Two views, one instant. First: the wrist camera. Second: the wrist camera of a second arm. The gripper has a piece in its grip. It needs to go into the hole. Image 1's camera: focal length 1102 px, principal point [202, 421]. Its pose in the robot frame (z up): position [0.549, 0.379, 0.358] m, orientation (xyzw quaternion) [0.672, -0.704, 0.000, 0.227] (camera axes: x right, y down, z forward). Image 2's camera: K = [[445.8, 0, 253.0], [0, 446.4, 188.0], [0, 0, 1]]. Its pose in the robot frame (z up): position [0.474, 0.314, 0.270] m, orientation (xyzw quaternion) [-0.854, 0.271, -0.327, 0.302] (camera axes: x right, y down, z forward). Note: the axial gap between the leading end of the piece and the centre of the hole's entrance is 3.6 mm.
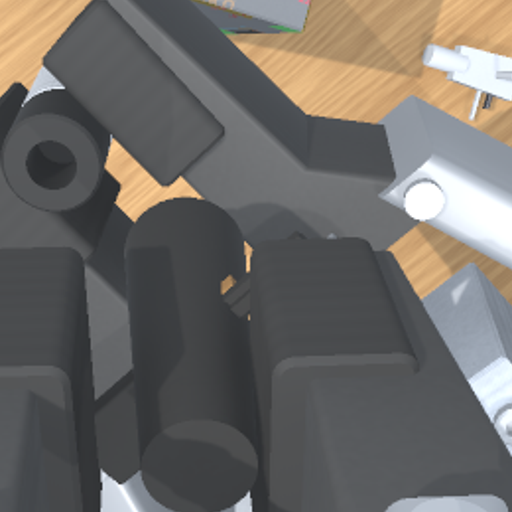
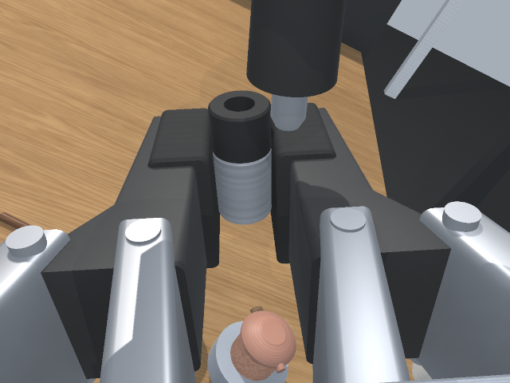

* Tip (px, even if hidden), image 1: [182, 222]
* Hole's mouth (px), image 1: [51, 165]
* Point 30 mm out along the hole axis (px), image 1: [5, 285]
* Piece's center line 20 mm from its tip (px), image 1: [188, 304]
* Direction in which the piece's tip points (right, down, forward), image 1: [-0.04, -0.55, 0.83]
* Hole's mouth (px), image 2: [239, 103]
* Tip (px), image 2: [287, 124]
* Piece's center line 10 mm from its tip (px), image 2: [292, 63]
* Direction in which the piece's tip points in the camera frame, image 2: [-0.03, 0.75, 0.66]
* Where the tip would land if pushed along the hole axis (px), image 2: [286, 143]
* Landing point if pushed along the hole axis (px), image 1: [184, 210]
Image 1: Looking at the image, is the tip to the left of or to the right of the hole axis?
Right
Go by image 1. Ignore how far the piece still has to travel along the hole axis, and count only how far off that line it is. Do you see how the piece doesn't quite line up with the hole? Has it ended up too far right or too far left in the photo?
It's ended up too far right.
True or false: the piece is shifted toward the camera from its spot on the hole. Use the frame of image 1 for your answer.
False
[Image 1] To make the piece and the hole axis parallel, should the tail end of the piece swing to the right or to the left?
Left
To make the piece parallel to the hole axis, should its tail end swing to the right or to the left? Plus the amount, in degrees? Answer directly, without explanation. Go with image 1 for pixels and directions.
4° left
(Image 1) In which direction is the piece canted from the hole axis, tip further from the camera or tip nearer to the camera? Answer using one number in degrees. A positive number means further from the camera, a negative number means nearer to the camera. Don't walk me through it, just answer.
1
